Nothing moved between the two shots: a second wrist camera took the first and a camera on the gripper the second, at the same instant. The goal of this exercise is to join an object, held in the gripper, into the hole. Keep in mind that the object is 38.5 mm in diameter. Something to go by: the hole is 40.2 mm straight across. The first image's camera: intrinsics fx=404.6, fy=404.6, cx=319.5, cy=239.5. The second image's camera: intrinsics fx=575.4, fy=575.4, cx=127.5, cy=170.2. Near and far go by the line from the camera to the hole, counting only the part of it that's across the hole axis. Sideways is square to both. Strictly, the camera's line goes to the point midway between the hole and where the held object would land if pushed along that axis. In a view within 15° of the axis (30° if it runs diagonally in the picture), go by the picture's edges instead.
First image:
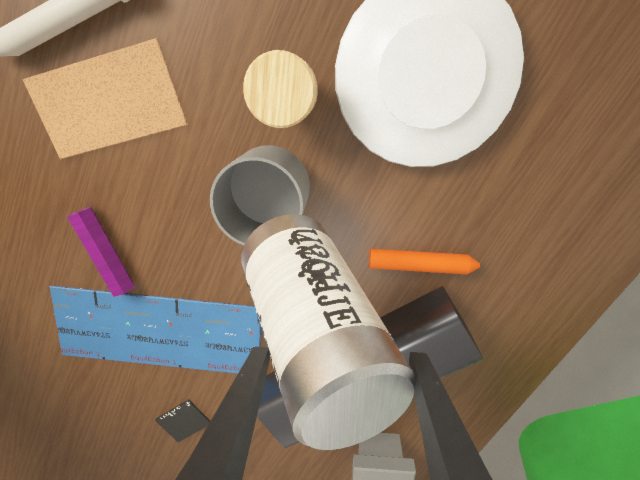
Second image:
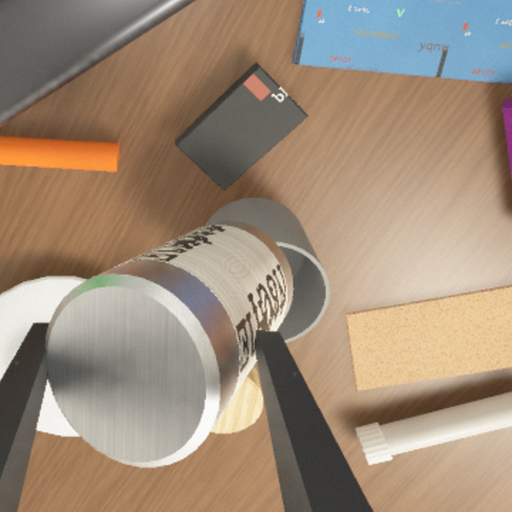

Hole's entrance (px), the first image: [256, 204]
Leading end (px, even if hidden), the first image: [285, 249]
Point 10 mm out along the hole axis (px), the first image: [251, 211]
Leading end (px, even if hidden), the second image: [232, 279]
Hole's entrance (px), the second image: [267, 296]
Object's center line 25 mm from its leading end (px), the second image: [208, 300]
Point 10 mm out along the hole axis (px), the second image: [272, 312]
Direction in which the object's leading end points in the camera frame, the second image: [0.44, -0.06, 0.90]
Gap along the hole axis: 15.4 mm
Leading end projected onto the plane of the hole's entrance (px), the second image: [227, 255]
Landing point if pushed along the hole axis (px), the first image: [289, 237]

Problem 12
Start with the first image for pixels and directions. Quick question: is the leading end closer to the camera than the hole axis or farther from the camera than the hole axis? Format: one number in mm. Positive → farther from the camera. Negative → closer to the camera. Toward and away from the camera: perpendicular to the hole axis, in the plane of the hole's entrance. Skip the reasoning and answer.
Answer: 6.6

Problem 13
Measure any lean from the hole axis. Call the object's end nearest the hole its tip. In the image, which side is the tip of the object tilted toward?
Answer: Left

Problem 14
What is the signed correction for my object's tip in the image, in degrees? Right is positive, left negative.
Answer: 28°

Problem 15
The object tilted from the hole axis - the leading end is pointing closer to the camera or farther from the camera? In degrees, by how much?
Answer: 3° closer

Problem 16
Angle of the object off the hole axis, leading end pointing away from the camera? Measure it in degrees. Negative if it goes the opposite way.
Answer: -3

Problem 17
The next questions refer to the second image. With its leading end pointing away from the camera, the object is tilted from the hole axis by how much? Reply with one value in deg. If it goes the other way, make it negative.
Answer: 22

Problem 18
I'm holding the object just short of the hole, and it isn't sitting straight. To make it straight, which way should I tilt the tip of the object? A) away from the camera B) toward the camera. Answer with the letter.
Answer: B
